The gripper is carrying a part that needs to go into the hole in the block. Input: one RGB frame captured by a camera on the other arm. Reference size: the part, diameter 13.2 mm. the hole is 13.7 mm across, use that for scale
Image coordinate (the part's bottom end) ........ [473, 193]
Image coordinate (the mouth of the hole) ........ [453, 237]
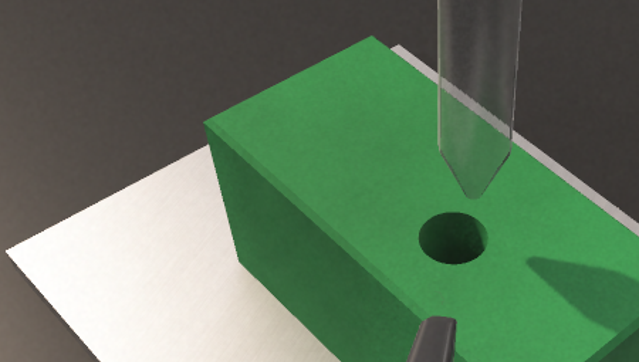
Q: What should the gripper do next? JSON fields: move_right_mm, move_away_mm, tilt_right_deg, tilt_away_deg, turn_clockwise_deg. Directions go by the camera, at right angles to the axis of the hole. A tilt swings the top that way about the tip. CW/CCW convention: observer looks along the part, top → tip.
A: {"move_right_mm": -3.6, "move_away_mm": -1.7, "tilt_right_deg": 0, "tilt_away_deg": -2, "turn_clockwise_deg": 0}
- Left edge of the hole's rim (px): [418, 236]
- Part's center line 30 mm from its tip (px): [477, 63]
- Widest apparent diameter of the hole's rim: 70 px
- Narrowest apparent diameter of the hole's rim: 52 px
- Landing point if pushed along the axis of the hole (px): [471, 231]
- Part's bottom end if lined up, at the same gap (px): [454, 199]
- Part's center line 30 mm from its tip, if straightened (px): [478, 67]
